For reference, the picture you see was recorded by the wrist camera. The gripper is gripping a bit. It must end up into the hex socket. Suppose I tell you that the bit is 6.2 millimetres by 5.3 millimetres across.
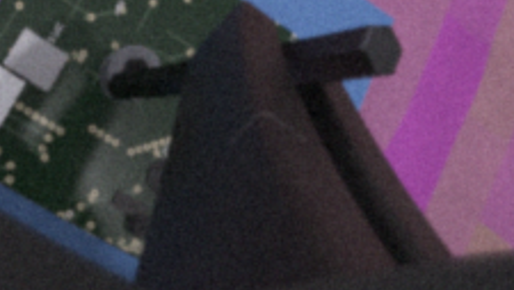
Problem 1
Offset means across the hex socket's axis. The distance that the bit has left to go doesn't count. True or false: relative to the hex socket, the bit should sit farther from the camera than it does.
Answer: True
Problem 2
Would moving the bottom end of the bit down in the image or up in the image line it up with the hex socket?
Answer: Up
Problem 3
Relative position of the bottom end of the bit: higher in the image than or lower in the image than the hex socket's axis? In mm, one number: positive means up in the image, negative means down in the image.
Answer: -2
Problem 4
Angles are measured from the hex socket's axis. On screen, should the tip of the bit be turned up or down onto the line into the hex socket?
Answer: down
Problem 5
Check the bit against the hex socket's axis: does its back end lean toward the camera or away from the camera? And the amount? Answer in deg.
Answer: Away, 3.5°
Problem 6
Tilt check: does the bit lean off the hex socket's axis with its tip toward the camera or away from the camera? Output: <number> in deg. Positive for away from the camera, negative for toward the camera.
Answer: -3.5
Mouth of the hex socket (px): (136, 72)
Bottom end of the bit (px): (120, 86)
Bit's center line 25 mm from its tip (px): (172, 80)
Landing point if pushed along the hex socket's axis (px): (119, 86)
